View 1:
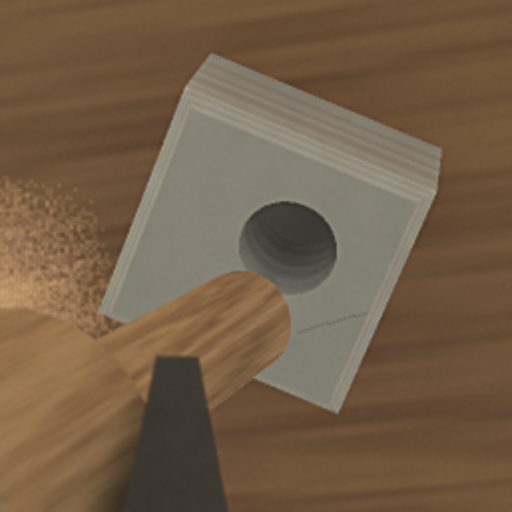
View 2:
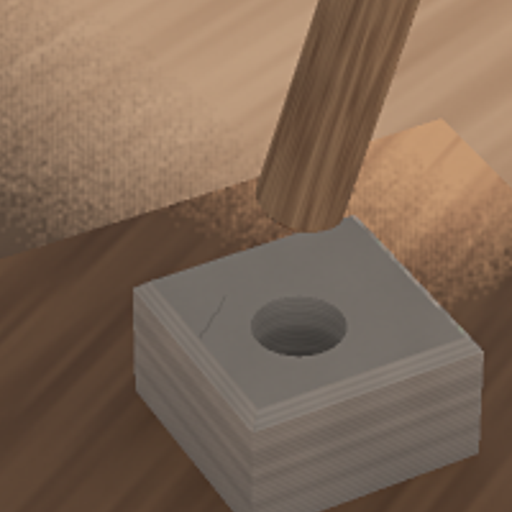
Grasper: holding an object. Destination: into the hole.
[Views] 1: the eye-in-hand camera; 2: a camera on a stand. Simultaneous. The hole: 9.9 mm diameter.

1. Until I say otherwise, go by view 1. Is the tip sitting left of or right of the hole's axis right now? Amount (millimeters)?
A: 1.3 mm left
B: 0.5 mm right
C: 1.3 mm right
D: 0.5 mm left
A
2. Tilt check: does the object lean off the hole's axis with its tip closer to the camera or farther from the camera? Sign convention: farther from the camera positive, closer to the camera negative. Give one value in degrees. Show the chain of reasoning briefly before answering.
Tip at [245, 319]
30 mm back along its center line: [110, 404]
If it were straight, that would be at [177, 490]
The difference has a component of 47.1 px closer to the camera
At about 12.29 px/mm, that's 47.1 / 12.29 = 3.8 mm
Its tail end leans asin(3.8 / 30) = 7° that way, so its tip points farther from the camera
=> 7
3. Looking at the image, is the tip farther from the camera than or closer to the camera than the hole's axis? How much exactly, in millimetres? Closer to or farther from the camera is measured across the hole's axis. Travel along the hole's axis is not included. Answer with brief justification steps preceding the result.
View 1: tip at [245, 319], hole at [287, 248]
View 2: tip at [297, 210], hole at [298, 326]
Let g be the gap along the axis, d the offset away from view 1's camera, and s the offset to the right in view 1
s ≈ -1.3 mm
In view 1 it looks 7.3 mm out along the axis: 0.39 g + 0.92 d + 0.01 s = 7.3
In view 2 it looks 11.7 mm out along the axis: 0.78 g + 0.54 d - 0.32 s = 11.7
Solving: g = 12.7 mm, d = 2.6 mm
=> Farther, 2.6 mm
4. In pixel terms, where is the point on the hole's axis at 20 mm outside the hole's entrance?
[255, 333]
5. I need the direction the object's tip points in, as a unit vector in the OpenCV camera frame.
[0.29, -0.02, 0.96]
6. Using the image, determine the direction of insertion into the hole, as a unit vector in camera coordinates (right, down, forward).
[0.13, -0.23, 0.96]
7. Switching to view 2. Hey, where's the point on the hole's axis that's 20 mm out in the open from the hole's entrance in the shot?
[300, 167]
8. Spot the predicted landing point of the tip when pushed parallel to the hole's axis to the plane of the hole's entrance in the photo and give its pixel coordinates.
[296, 308]
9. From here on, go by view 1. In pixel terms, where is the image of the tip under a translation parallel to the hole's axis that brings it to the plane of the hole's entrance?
[266, 267]
